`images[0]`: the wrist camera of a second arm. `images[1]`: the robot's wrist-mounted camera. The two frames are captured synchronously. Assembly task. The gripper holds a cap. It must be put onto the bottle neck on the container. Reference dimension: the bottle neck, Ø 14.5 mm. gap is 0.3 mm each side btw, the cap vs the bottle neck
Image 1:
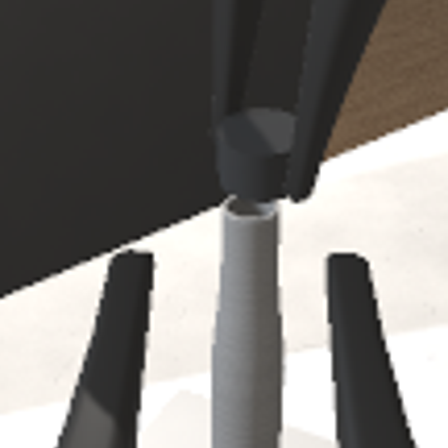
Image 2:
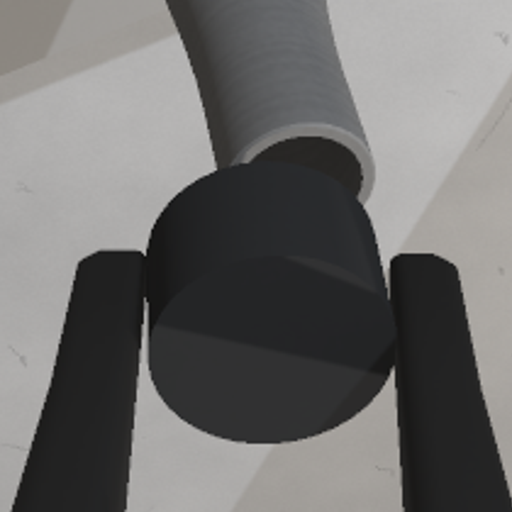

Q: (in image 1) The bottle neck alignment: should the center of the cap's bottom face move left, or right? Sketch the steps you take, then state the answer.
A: Leading end at (261, 178), bottle neck at (250, 206)
Gap along the axis ≈ 10.4 mm
Pushed straight on, it lands at (260, 216)
Its miss has a component of 9.8 px right
Scale that way ≈ 4.12 px/mm
Offset = 9.8 / 4.12 = 2.4 mm
Answer: Left
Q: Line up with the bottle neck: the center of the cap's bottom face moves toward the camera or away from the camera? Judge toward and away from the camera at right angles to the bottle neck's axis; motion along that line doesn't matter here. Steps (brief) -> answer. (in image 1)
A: Image 1: leading end at (261, 178), bottle neck at (250, 206)
Image 2: leading end at (261, 254), bottle neck at (300, 186)
Let g be the gap along the axis, d the offset away from image 1's camera, and s the offset to the right in image 1
s ≈ 2.4 mm
In image 1 it looks 6.6 mm out along the axis: 0.88 g + 0.48 d = 6.6
In image 2 it looks -4.8 mm across the axis (right is positive): 0.56 d - 0.83 s = -4.8
Solving: g = 10.2 mm, d = -5.0 mm
Answer: Away
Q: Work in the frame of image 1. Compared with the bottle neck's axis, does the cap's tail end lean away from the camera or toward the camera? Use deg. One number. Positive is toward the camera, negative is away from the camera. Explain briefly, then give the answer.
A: If it were straight, the cap would be seen about 63° from end-on
It's seen about 55° from end-on
Its tail end leans 63 - 55 = 8° toward the camera, so its leading end points away from the camera
Answer: 8
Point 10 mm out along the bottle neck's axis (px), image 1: (251, 169)
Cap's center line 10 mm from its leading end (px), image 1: (261, 142)
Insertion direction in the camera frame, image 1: [-0.03, 0.86, 0.51]
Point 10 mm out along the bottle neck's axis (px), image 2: (320, 259)
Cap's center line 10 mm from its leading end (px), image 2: (270, 329)
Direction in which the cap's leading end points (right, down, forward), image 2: [-0.11, -0.59, 0.80]
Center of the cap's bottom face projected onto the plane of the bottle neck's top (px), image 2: (243, 177)
